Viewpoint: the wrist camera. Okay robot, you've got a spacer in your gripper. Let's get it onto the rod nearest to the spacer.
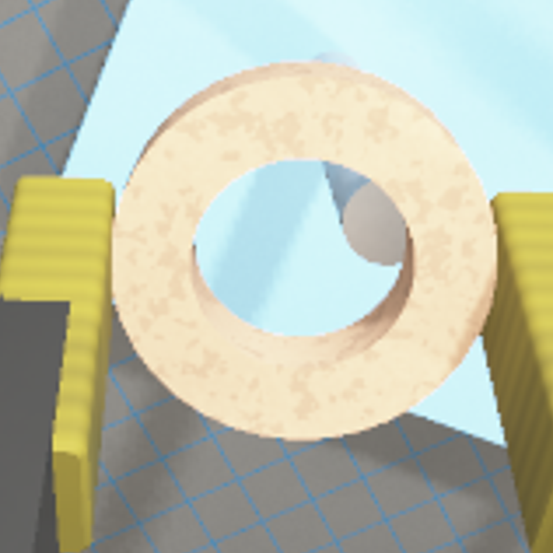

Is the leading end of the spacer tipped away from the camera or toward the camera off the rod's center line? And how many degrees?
away, 3 deg

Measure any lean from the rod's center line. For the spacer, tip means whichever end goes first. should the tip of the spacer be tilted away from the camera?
no

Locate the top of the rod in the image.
(389, 221)

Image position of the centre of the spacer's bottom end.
(300, 239)

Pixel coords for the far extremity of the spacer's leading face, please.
(351, 396)

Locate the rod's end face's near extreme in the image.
(377, 179)

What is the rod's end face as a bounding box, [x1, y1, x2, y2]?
[342, 176, 437, 265]

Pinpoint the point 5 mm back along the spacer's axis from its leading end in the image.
(301, 260)

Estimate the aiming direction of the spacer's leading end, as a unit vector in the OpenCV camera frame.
[0.04, -0.30, 0.95]

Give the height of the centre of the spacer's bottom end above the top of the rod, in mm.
2.6 mm

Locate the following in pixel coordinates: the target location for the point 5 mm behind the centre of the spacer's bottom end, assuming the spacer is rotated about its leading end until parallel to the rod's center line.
(304, 262)

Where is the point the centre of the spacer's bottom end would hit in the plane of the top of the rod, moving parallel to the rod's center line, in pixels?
(297, 228)
